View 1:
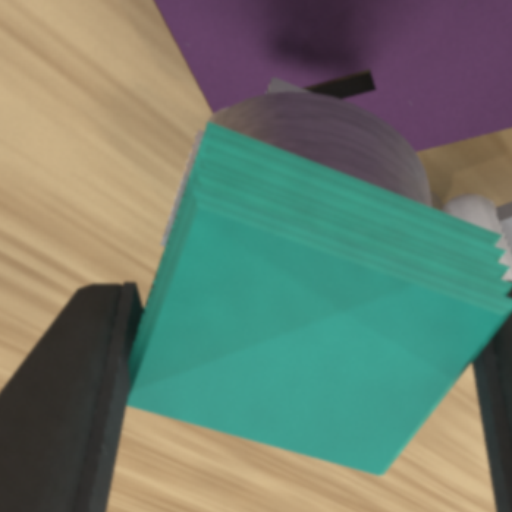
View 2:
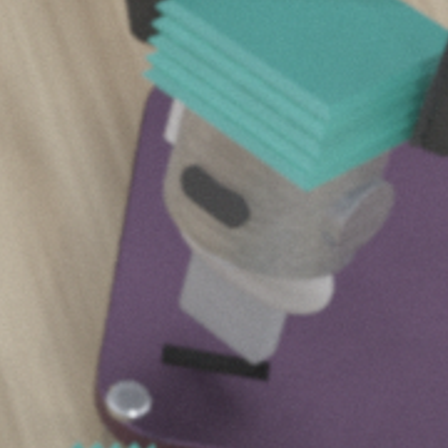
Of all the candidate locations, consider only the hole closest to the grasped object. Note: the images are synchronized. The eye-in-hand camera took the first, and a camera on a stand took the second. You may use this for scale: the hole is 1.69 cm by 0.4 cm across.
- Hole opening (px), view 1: (321, 93)
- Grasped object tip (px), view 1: (319, 107)
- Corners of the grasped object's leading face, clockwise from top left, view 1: (274, 77), (372, 117), (362, 136), (266, 98)
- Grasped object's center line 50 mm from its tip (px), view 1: (305, 329)
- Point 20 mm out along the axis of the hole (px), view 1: (324, 179)
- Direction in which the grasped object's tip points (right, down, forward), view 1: [0.01, -0.68, 0.73]
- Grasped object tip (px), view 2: (225, 331)
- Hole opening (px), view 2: (215, 362)
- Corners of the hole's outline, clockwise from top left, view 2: (163, 343), (271, 361), (268, 382), (160, 363)
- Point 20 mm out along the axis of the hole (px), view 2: (241, 279)
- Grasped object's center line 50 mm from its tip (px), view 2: (307, 51)
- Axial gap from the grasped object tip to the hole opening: 5.8 mm
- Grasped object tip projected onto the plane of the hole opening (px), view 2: (217, 354)
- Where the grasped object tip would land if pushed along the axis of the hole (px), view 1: (319, 84)
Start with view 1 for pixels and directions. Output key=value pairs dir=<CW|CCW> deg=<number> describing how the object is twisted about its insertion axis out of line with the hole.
dir=CW deg=40
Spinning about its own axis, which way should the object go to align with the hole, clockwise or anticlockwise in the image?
It should go anticlockwise.
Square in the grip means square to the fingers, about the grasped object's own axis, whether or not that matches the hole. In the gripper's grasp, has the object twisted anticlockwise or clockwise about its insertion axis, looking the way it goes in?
Clockwise
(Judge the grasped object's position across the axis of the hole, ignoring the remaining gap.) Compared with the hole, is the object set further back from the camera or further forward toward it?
Further forward
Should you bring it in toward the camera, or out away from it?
Out away from it
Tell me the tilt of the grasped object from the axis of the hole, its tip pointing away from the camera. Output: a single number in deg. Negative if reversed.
11
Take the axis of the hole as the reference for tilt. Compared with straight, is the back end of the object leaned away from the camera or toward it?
Toward the camera
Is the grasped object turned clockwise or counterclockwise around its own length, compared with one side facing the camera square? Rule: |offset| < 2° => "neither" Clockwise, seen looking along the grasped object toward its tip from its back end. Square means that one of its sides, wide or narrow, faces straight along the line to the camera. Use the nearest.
Clockwise
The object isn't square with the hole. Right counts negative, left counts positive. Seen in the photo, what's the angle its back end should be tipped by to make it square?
-2°
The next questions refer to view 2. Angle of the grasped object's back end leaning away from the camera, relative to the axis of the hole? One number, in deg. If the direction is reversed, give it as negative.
11
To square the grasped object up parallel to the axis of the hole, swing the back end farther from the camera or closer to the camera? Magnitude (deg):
Closer, 11°
